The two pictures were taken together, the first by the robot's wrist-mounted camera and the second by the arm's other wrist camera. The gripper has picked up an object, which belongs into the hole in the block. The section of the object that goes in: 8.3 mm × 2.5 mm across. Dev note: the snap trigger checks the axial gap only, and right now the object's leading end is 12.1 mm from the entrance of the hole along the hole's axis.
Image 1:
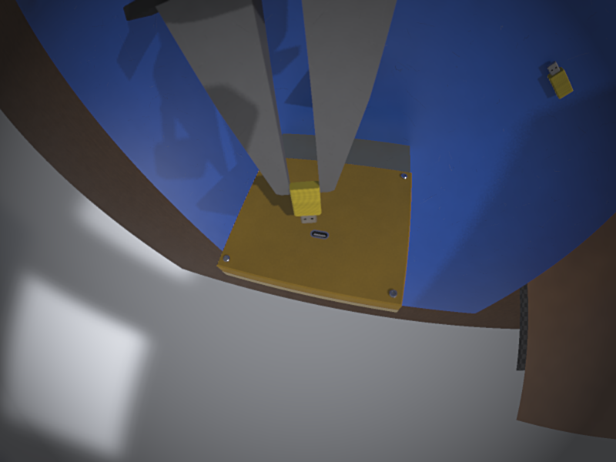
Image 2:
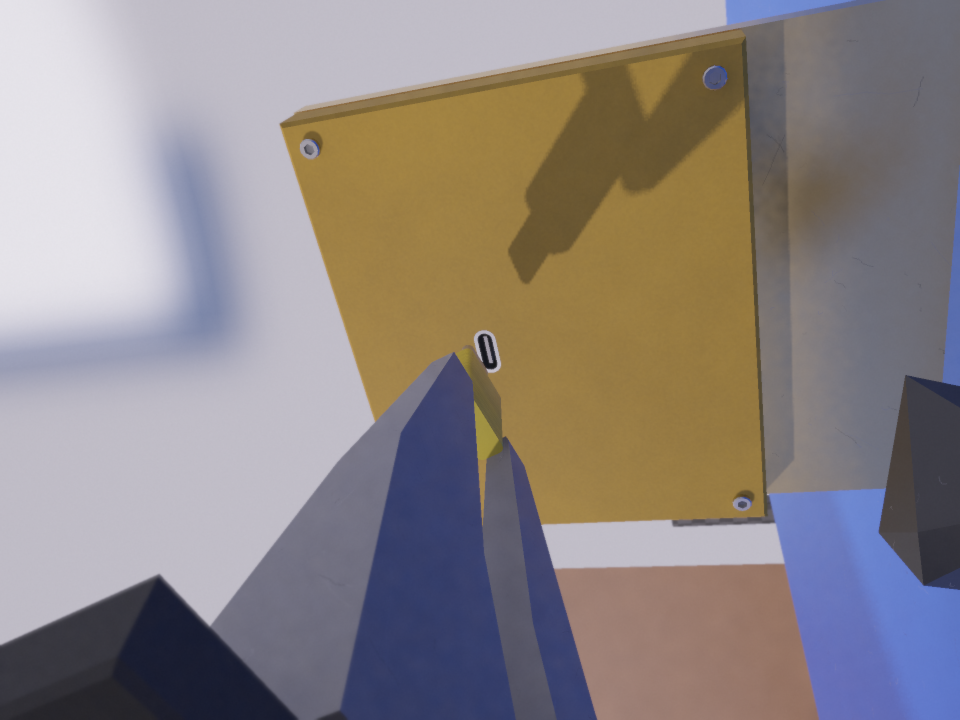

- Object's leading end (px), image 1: [309, 221]
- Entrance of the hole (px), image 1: [319, 234]
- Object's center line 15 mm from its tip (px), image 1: [306, 200]
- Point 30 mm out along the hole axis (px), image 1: [313, 203]
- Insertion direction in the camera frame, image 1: [0.14, 0.49, 0.86]
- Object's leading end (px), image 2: [475, 361]
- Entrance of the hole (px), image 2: [487, 351]
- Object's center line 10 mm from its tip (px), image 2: [474, 385]
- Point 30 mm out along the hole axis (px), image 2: [459, 430]
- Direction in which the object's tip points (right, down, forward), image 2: [0.00, -0.47, 0.88]
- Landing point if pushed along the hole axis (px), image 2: [485, 333]
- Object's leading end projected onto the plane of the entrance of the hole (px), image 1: [311, 232]
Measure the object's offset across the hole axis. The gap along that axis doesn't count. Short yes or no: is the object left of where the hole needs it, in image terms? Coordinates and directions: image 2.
Yes
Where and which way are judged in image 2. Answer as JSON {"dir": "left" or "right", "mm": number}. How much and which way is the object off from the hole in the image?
{"dir": "left", "mm": 2}
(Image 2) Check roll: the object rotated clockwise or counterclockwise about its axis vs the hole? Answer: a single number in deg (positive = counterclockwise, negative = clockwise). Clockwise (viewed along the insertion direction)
+16
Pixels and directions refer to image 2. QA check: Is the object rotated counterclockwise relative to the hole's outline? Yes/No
Yes
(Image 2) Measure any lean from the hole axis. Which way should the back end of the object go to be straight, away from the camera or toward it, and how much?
Away from the camera, 5 degrees.
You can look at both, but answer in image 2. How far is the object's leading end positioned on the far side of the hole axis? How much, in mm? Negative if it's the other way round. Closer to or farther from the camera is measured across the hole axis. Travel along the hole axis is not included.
-4
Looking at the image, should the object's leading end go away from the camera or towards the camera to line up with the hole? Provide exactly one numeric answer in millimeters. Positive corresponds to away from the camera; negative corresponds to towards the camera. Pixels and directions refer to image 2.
+4
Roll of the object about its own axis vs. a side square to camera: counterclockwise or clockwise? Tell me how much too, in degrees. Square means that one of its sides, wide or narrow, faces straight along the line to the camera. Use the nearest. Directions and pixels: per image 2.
Counterclockwise, 29°
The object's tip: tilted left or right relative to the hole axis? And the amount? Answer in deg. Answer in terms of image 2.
Left, 9°
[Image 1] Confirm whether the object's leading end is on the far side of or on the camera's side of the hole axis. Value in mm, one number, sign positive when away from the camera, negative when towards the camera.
+2
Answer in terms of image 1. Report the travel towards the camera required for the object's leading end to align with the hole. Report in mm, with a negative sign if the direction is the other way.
+2
